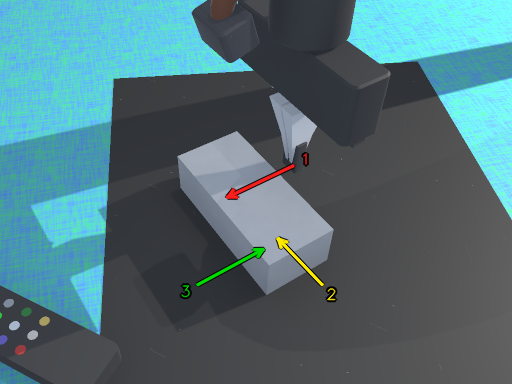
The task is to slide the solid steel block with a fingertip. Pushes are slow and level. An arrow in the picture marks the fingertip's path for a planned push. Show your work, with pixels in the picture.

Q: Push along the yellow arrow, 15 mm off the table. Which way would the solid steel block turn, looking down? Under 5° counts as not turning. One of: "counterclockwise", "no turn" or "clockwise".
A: Center of mass: [250, 206]
Path: [322, 284] to [278, 238]
The line of the push goes through the center of mass.
That leaves almost no lever to turn it.
Answer: no turn
